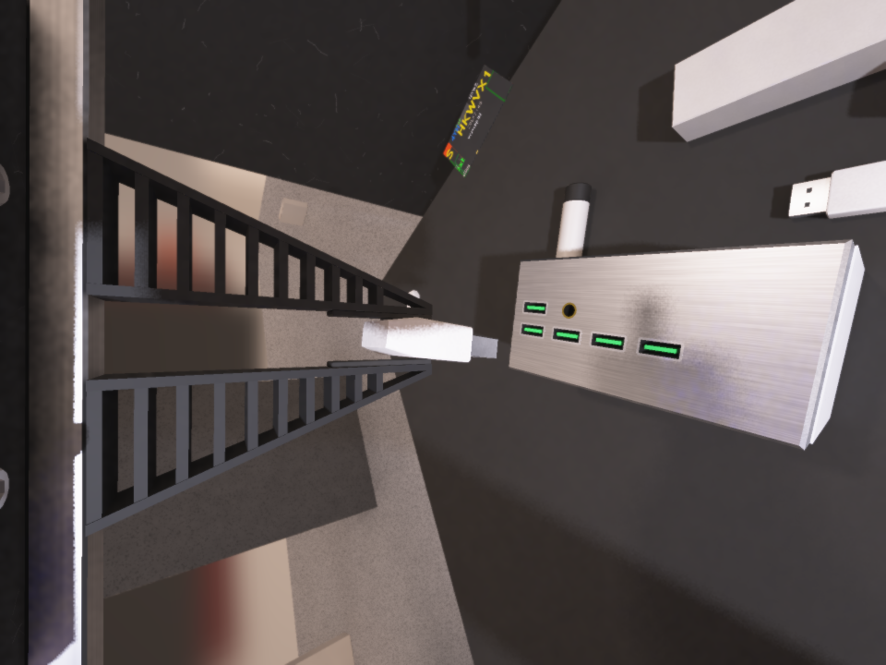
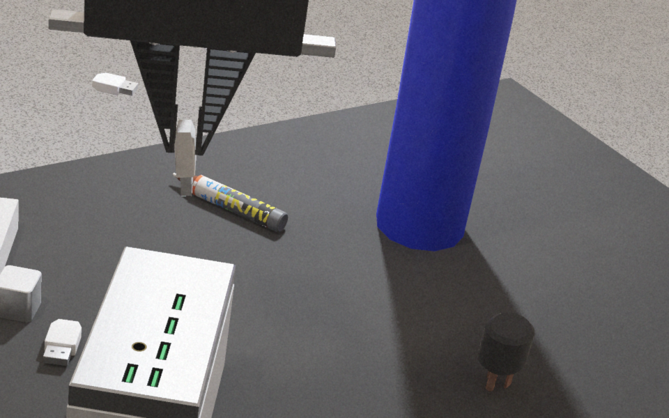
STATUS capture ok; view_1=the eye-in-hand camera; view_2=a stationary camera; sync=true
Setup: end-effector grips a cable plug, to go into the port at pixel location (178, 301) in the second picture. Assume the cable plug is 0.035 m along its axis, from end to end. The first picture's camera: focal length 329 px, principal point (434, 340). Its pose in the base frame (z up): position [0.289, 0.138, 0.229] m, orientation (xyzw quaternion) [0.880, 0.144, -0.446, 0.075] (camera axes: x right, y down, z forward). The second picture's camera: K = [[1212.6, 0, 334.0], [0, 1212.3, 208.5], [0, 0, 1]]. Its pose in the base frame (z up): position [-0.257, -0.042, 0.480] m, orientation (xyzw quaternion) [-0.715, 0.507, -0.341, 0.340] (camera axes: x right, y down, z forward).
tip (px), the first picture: (479, 348)
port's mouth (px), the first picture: (659, 349)
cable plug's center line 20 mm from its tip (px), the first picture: (425, 340)
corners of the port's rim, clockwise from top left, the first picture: (640, 339), (681, 344), (678, 359), (638, 352)
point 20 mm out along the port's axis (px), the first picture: (637, 350)
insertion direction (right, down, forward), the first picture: [0.81, 0.00, 0.59]
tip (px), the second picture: (187, 188)
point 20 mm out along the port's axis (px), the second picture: (181, 272)
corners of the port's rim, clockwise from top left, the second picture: (176, 293), (186, 294), (181, 310), (170, 309)
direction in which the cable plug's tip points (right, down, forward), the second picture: [-0.03, 0.84, 0.53]
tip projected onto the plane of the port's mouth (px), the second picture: (174, 321)
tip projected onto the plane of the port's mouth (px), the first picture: (615, 345)

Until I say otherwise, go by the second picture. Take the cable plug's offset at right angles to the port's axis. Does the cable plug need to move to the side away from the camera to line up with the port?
Yes

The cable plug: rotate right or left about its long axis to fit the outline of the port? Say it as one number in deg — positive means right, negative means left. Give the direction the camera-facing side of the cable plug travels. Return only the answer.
-8

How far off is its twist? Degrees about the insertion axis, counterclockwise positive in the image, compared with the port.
+8

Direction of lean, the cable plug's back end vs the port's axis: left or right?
left

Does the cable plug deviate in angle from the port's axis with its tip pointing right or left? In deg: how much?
7° right

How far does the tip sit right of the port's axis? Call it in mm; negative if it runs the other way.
-1.2

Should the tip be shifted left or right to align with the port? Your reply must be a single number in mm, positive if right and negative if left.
+1.2

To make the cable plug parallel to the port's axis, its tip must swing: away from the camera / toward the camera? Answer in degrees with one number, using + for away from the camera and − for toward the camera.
+1

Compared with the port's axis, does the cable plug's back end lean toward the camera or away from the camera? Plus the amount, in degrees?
1° away
